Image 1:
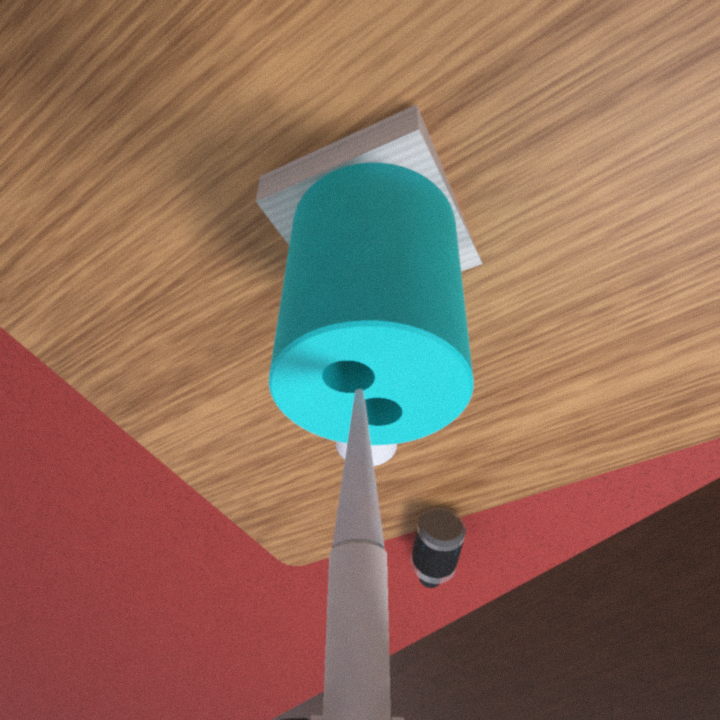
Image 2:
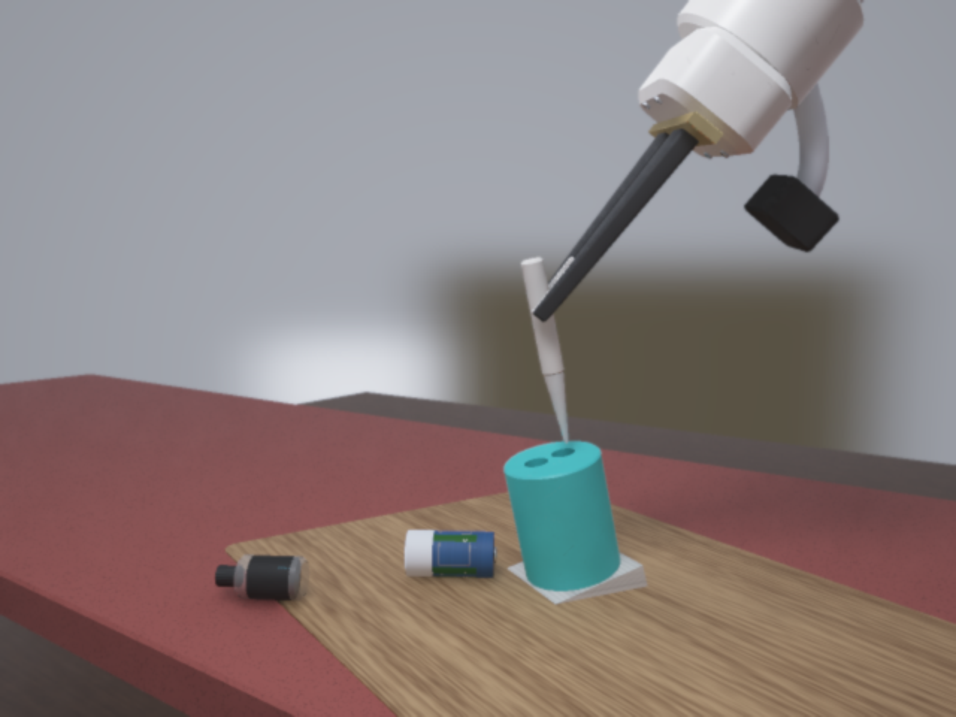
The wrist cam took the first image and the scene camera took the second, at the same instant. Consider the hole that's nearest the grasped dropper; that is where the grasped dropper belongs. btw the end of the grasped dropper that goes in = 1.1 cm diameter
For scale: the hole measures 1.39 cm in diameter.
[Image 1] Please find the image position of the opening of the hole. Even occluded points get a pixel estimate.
(348, 377)

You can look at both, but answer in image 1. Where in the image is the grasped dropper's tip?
(359, 391)

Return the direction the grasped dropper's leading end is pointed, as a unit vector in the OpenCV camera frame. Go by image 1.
[0.01, -0.77, 0.64]

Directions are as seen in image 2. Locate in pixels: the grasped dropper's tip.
(566, 442)

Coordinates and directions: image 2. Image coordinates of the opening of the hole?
(562, 452)

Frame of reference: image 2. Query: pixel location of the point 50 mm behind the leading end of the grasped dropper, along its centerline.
(550, 356)

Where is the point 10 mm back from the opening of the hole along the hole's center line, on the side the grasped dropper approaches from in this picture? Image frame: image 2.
(559, 436)

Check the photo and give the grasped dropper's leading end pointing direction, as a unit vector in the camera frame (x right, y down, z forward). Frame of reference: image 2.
[0.20, 0.95, 0.23]

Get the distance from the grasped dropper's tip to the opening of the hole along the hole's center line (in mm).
7 mm

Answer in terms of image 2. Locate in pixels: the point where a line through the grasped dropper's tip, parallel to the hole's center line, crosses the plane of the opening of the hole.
(568, 453)

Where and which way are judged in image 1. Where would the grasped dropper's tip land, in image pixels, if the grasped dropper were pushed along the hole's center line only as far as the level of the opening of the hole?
(360, 369)

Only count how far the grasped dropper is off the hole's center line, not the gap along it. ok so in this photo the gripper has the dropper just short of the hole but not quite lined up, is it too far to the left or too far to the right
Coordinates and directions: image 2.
too far to the right

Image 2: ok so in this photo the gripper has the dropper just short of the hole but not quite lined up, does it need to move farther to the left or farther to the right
farther to the left

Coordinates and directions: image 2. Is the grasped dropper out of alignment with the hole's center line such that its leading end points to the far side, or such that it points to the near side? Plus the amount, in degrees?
Far side, 1°

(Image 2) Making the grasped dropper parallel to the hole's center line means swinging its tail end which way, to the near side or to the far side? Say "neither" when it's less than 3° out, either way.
neither

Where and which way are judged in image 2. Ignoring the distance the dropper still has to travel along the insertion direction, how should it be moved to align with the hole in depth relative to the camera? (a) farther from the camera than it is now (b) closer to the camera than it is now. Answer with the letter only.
a

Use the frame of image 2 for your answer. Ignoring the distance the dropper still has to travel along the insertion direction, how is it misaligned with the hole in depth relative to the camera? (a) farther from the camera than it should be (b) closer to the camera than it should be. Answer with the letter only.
b

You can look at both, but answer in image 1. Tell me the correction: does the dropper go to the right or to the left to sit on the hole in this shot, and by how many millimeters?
To the left, 3 millimeters
